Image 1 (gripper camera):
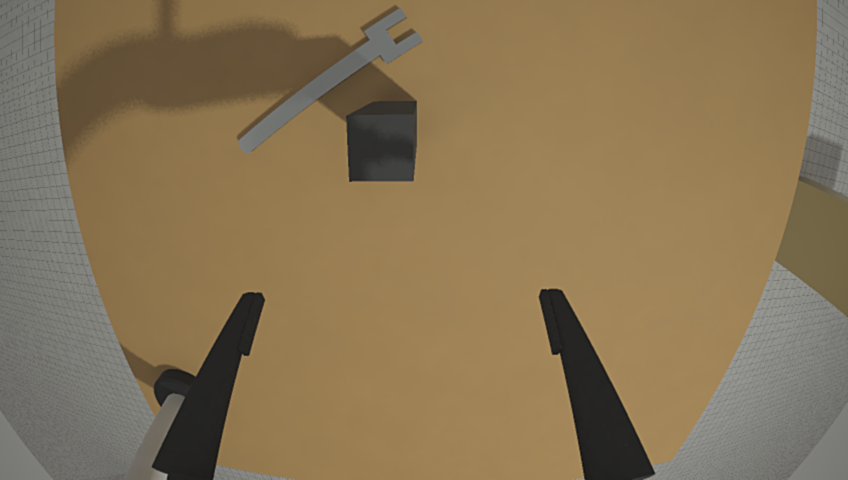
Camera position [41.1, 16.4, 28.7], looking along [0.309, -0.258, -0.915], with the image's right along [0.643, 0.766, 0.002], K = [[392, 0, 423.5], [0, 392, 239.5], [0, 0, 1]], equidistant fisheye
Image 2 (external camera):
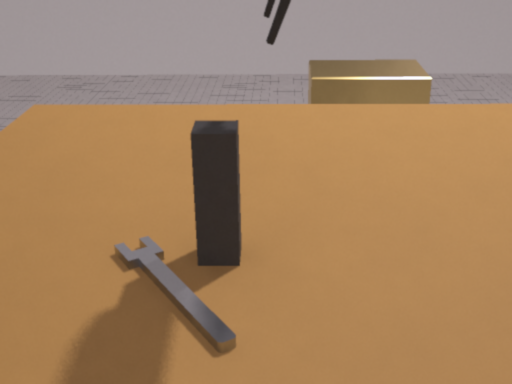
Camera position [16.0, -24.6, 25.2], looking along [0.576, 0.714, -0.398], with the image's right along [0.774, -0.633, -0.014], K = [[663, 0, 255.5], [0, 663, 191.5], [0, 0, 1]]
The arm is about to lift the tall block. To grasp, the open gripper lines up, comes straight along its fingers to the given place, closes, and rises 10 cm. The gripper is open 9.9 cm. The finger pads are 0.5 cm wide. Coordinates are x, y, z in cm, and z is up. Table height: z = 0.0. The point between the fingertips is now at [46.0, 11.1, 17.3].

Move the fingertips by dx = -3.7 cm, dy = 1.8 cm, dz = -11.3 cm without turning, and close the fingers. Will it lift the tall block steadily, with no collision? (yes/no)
yes

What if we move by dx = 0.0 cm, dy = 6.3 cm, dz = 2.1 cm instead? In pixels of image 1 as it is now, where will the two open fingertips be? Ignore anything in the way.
[383, 207] and [711, 207]

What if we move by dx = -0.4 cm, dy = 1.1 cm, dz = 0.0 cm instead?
[273, 270] and [559, 266]

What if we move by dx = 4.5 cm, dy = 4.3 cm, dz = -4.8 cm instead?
[432, 255] and [627, 250]

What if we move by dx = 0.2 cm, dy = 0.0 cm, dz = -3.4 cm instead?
[293, 258] and [521, 254]

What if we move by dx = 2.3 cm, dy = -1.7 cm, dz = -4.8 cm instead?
[310, 293] and [509, 290]

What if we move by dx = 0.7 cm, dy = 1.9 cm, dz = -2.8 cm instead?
[328, 247] and [567, 243]

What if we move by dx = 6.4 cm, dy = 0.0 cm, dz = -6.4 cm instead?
[392, 311] and [567, 305]

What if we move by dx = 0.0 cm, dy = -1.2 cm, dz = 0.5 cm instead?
[241, 319] and [514, 319]
